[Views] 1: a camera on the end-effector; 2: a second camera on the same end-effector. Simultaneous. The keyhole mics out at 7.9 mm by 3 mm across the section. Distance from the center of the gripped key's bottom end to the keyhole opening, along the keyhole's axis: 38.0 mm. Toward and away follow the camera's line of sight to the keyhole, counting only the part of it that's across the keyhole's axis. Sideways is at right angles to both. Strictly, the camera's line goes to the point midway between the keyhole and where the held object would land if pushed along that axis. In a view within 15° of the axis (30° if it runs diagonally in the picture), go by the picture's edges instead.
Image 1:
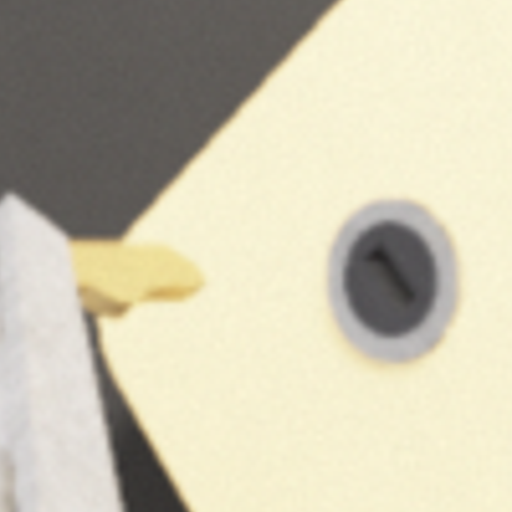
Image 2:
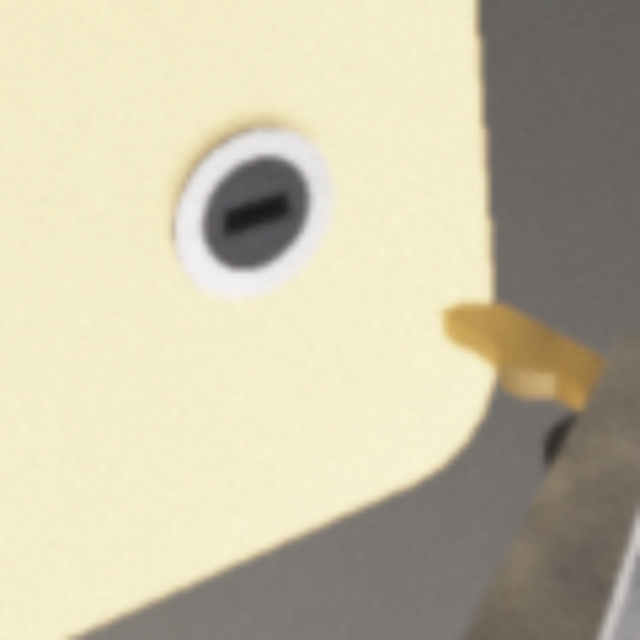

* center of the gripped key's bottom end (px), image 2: (451, 318)
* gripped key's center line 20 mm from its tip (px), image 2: (573, 384)
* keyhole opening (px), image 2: (256, 213)
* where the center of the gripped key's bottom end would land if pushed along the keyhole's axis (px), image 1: (389, 278)
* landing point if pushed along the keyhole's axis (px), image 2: (257, 213)
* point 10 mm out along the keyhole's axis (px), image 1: (343, 279)
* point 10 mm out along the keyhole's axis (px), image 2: (303, 238)
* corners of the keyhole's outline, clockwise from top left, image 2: (222, 211), (288, 190), (290, 215), (224, 237)
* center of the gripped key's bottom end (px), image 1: (194, 281)

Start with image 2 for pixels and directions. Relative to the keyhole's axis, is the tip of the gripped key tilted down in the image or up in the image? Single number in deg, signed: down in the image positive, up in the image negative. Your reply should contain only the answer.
0

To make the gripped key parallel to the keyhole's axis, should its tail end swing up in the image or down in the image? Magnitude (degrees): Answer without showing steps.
0°
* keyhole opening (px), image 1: (390, 278)
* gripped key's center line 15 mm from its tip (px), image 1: (102, 282)
